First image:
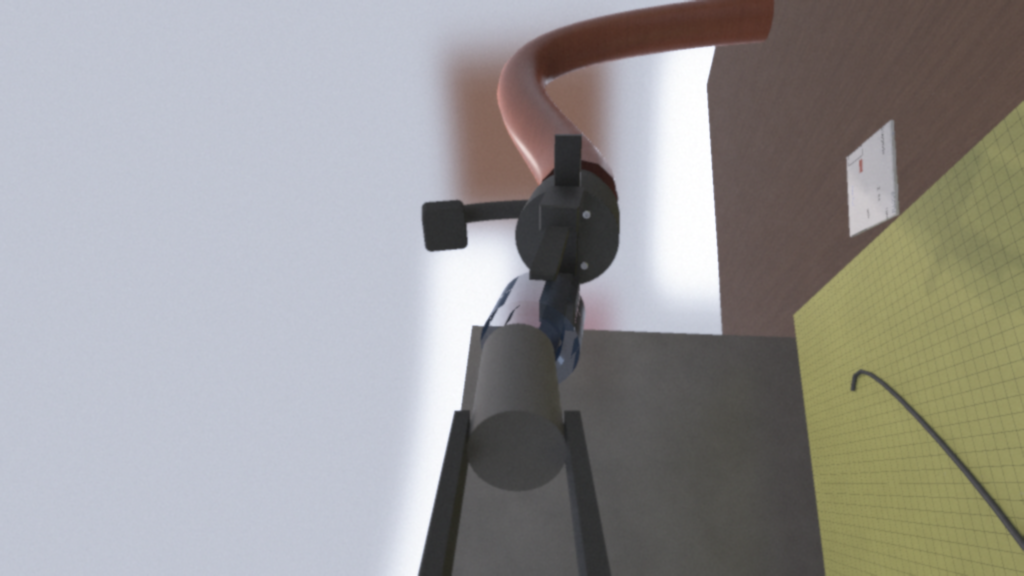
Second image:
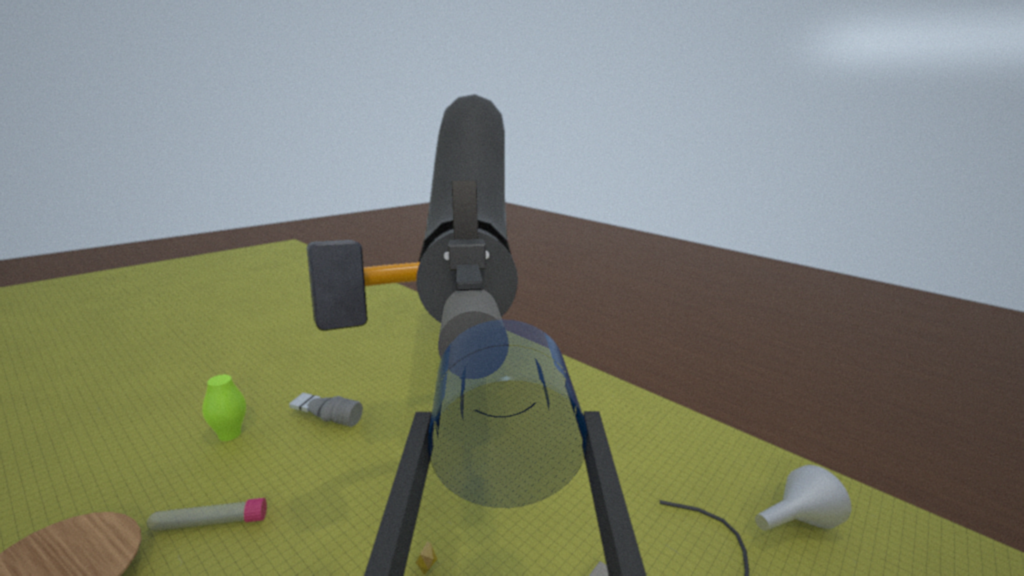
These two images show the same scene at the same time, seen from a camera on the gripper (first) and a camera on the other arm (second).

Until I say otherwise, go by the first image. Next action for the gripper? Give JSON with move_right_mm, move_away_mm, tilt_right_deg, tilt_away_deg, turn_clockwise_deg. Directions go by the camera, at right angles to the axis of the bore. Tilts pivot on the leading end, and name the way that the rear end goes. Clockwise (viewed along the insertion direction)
{"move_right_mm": 2.8, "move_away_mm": 8.7, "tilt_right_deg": -10, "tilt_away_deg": 5, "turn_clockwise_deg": 0}

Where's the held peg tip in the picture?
(518, 355)

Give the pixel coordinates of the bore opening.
(529, 346)

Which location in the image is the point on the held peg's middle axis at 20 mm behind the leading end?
(517, 387)

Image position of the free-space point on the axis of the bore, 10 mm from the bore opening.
(524, 359)

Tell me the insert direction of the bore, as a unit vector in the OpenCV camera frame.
[0.20, -0.39, 0.90]

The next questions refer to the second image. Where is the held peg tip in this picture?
(473, 345)

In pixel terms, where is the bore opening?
(502, 378)

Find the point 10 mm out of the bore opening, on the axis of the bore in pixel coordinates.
(500, 362)

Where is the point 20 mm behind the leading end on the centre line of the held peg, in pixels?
(472, 330)

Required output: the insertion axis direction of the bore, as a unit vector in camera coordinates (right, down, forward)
[0.07, 0.35, -0.93]

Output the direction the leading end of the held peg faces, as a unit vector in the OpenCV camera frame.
[0.10, 0.17, -0.98]

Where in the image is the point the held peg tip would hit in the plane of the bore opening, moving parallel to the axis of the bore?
(473, 379)

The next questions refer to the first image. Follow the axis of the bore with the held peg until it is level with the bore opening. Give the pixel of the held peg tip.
(529, 326)

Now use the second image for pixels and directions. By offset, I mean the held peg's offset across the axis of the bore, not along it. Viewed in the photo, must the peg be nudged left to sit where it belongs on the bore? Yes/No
No

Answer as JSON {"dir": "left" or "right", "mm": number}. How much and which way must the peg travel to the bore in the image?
{"dir": "right", "mm": 9.1}
